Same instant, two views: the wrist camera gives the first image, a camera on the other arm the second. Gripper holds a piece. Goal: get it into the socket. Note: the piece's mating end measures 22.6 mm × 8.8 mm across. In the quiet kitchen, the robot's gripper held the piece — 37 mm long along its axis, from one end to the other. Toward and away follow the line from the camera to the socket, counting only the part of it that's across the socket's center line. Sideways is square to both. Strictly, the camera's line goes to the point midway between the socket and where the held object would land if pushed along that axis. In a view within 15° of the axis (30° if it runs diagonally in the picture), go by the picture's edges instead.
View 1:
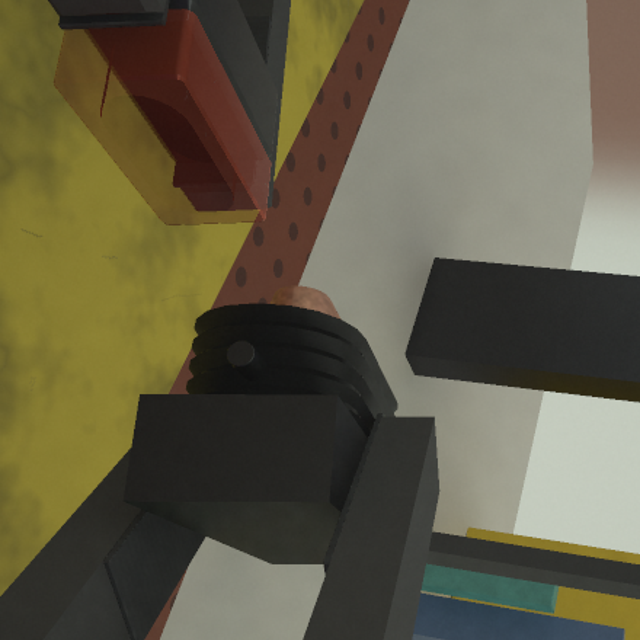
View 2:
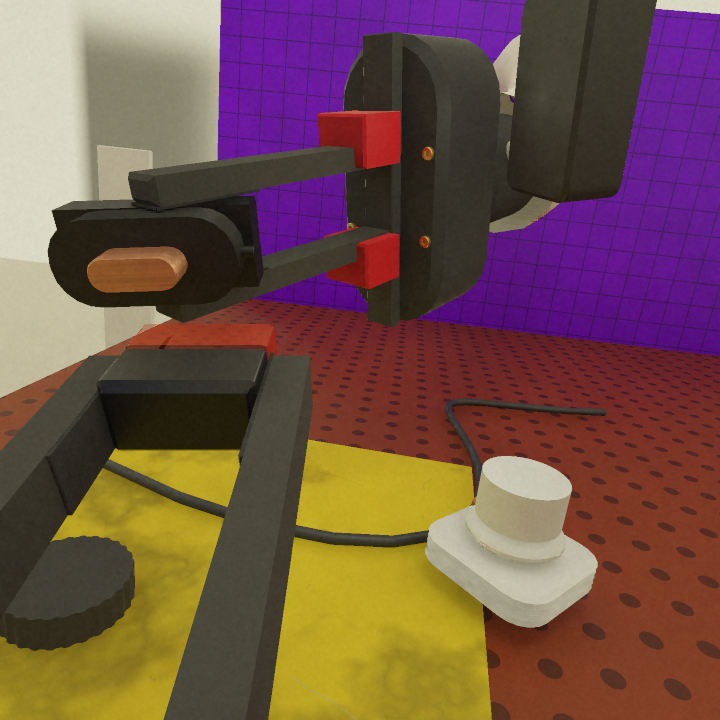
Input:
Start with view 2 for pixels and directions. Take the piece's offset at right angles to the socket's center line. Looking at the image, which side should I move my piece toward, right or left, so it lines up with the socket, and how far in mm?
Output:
Right, 26.3 mm
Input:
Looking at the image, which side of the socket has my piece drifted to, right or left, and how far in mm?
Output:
Left, 26.3 mm
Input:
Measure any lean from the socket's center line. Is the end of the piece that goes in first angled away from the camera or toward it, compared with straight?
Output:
toward
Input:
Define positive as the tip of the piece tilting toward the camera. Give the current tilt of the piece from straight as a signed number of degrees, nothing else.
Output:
3
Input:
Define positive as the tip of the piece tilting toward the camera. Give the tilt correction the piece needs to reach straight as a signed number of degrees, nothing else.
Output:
-3
